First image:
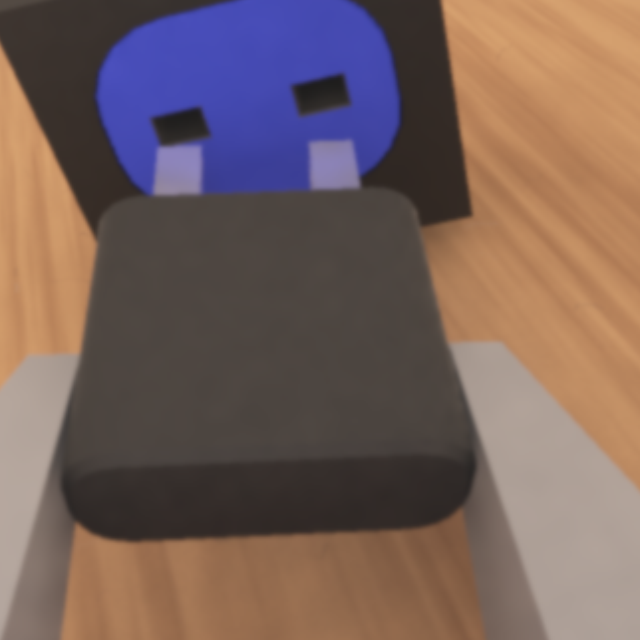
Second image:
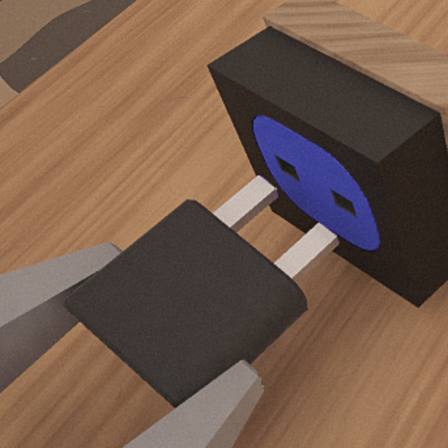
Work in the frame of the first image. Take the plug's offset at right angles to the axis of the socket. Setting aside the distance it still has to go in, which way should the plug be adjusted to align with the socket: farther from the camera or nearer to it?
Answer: Nearer
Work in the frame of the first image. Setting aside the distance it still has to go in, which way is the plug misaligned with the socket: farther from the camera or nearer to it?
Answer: Farther
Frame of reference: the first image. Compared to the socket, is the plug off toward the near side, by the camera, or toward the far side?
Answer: Toward the far side, 3.1 mm.
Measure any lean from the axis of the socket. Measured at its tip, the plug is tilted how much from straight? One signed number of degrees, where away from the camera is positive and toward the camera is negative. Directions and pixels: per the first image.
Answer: -4.9°
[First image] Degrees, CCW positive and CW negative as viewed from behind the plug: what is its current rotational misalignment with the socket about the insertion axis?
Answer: -13.3°
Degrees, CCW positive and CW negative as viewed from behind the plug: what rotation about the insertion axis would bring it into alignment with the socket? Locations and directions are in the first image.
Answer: 13.3°
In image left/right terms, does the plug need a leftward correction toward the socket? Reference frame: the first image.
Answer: Yes
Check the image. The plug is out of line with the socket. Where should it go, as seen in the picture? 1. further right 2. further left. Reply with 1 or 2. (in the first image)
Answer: 2
